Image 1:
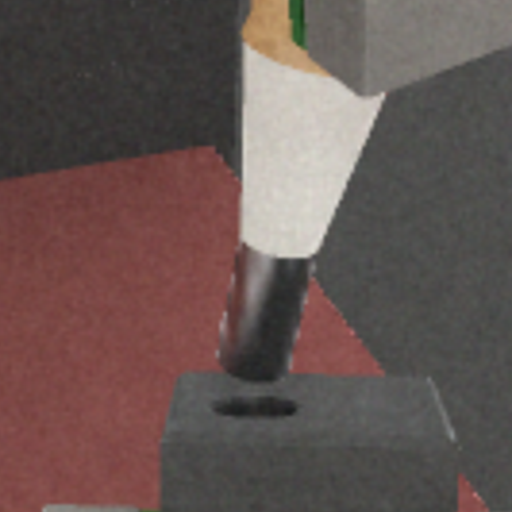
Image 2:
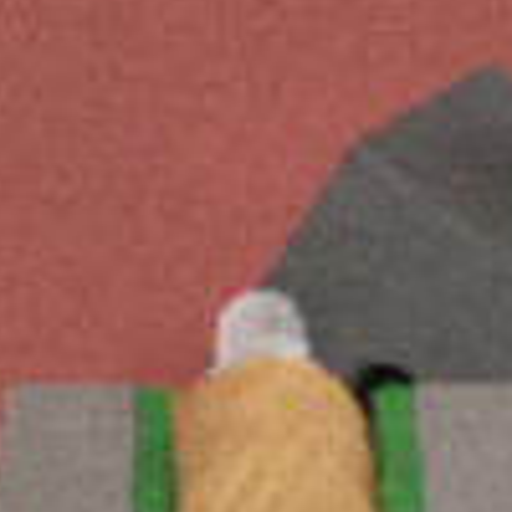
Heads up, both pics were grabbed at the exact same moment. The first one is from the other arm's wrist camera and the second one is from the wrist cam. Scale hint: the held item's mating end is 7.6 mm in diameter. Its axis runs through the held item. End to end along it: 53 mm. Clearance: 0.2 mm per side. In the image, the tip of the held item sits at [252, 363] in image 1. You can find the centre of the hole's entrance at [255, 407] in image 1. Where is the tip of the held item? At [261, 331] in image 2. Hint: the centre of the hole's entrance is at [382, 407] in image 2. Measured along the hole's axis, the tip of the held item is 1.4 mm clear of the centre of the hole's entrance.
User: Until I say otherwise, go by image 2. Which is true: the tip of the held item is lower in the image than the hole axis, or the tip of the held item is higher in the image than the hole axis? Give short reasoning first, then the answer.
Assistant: Tip at [261, 331], hole at [382, 407]
Gap along the axis ≈ 1.4 mm
Pushed straight in, it lands at [266, 327]
Its miss has a component of 68.5 px up in the image
Scale that way ≈ 10.79 px/mm
Offset = 68.5 / 10.79 = 6.3 mm
So: higher
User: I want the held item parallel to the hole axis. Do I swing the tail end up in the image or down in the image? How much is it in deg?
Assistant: 1 deg up
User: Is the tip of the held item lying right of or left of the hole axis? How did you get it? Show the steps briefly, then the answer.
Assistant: Tip at [261, 331], hole at [382, 407]
Gap along the axis ≈ 1.4 mm
Pushed straight in, it lands at [266, 327]
Its miss has a component of 117.6 px left
Scale that way ≈ 10.76 px/mm
Offset = 117.6 / 10.76 = 10.9 mm
So: left
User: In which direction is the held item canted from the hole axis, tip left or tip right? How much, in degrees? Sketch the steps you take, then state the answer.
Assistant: Tip at [261, 331]
30 mm back along its center line: [268, 436]
If it were straight, that would be at [135, 425]
The difference has a component of 125.6 px right
At about 12.24 px/mm, that's 125.6 / 12.24 = 10.3 mm
Its tail end leans asin(10.3 / 30) = 20° that way, so its tip points left
So: 20 deg left
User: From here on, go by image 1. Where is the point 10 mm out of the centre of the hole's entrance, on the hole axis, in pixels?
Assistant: [257, 301]
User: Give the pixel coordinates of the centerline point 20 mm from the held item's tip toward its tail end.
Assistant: [292, 182]
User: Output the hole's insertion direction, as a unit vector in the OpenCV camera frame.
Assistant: [-0.02, 0.97, 0.25]
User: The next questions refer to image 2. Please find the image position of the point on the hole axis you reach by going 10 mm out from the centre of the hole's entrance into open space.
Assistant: [349, 439]
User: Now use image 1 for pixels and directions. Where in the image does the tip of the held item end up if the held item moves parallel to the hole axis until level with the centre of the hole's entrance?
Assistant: [252, 377]
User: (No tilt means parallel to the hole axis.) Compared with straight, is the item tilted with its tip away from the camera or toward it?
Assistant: It's tilted with its tip away from the camera.
